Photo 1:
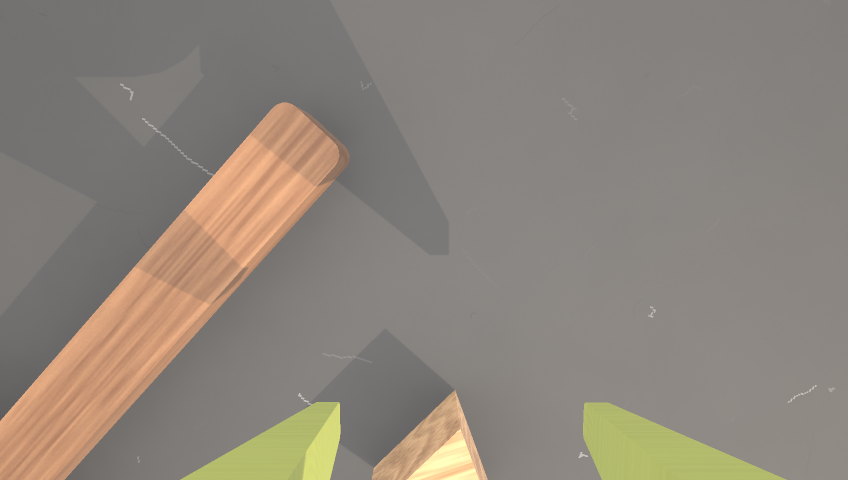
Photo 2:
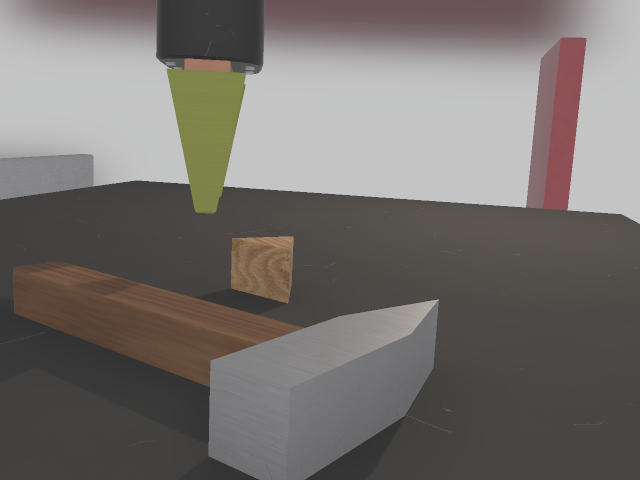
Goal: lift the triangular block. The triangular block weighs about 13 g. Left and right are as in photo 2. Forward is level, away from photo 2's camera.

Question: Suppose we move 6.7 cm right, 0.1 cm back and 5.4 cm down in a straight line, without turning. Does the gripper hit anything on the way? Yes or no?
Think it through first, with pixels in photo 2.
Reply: Path of the gripper's tip: [209, 204] to [323, 303]
Height above the table: 4.9 cm to -0.6 cm
After 7.7 cm, a finger hits the table at [300, 280].
Answer: Yes
